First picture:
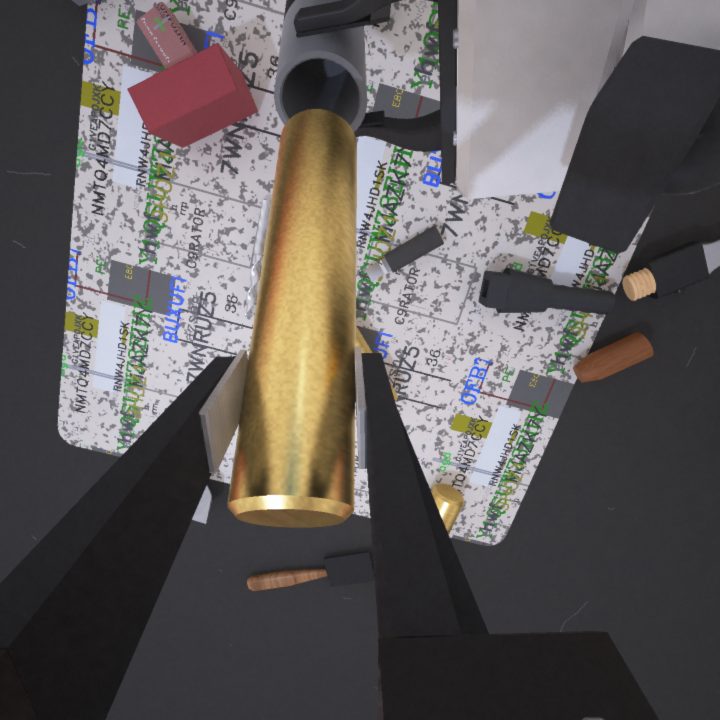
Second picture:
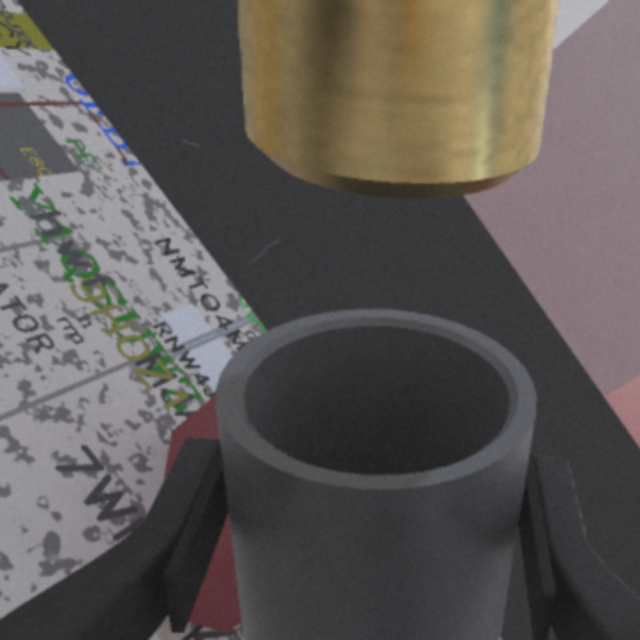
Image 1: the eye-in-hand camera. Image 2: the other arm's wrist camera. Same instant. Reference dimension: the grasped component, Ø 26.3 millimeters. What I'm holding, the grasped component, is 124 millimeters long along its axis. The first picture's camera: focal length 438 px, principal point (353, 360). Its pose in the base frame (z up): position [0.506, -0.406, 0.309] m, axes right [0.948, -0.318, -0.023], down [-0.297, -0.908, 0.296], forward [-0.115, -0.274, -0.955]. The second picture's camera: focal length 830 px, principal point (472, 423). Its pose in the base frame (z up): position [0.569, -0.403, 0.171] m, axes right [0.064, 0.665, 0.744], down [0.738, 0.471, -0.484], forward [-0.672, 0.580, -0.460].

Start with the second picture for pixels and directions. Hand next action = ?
It's lined up and straight, so slide it straight in.
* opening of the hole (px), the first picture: (321, 102)
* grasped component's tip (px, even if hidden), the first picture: (319, 143)
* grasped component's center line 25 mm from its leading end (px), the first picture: (315, 192)
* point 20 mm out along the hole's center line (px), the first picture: (319, 135)
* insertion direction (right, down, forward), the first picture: [-0.01, -0.87, 0.49]
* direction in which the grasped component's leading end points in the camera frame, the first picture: [0.01, -0.87, 0.49]
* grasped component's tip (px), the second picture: (394, 154)
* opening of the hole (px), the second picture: (379, 385)
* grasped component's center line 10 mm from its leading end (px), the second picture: (398, 37)
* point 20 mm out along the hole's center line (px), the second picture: (383, 212)
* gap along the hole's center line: 26 mm
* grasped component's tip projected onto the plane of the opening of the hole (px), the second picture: (388, 387)
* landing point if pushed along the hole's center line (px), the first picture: (321, 99)
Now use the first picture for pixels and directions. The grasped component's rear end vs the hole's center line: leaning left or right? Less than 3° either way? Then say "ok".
ok
